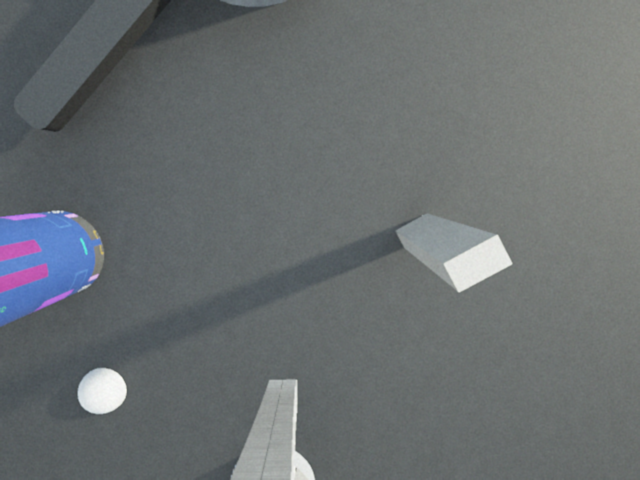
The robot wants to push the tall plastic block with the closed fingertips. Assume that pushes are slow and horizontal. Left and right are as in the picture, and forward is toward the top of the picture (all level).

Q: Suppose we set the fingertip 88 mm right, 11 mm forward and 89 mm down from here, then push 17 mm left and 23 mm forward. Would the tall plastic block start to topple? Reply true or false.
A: true
